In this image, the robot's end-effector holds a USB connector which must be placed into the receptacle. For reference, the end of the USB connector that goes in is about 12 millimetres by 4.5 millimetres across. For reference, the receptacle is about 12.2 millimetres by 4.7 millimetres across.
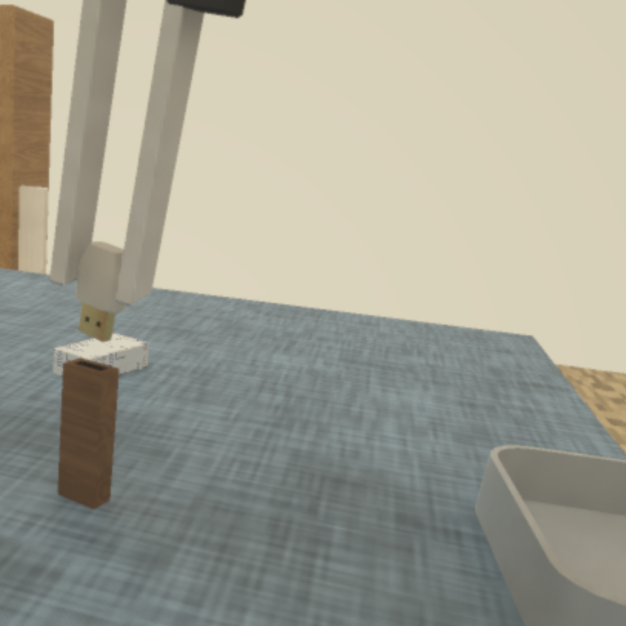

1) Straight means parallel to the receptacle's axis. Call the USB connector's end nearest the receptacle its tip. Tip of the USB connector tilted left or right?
Left
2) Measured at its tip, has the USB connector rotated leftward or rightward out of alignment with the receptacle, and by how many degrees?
Leftward, 5.2°
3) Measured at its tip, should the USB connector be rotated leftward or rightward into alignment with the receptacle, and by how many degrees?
Rightward, 5.2°
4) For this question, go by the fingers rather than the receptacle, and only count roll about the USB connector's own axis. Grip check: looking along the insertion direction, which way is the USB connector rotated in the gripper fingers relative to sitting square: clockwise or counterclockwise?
Clockwise
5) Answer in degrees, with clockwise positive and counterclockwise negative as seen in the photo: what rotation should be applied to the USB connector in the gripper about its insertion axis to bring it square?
-14.9°
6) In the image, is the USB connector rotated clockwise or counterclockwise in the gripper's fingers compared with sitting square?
clockwise
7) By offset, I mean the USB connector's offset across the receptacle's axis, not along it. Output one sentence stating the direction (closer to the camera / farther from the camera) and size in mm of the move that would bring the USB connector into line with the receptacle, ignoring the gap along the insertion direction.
Move it 5 mm closer to the camera.
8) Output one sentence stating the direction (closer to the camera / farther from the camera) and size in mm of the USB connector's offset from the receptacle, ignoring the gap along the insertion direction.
The USB connector is 5 mm farther from the camera.
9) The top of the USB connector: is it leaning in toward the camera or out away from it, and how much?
In toward the camera, 6.8 degrees
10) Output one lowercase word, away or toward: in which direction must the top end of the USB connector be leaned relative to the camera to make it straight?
away
